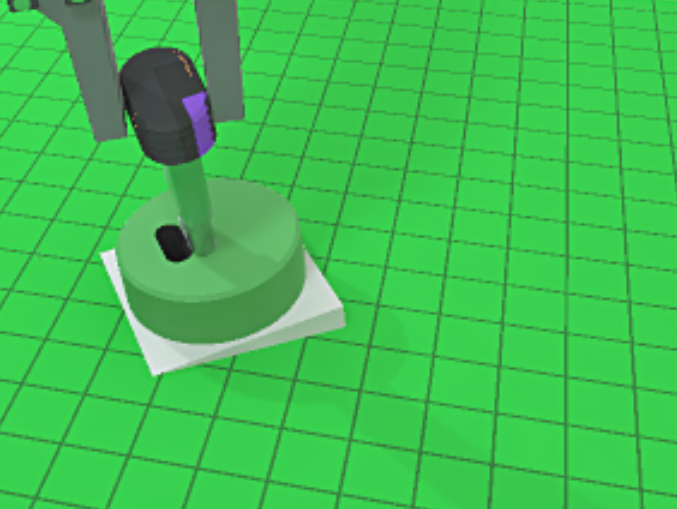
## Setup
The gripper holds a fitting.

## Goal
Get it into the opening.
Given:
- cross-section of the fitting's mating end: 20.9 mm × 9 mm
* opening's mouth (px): (173, 242)
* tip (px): (198, 235)
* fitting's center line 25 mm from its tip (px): (186, 184)
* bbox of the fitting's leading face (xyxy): [181, 215, 216, 256]
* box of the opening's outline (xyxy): [154, 224, 192, 262]
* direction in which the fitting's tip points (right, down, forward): [0.14, 0.70, 0.70]
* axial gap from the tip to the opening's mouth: 2.2 mm
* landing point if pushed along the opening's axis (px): (199, 240)
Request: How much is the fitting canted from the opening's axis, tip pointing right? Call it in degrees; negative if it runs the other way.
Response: 1
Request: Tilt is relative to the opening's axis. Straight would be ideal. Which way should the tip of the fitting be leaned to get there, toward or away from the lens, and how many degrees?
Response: Toward the lens, 7°
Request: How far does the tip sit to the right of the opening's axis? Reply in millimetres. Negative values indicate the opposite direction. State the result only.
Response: 8.9
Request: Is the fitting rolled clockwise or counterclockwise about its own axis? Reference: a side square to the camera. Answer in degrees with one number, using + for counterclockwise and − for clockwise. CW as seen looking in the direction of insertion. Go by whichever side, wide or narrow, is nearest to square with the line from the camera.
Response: 7
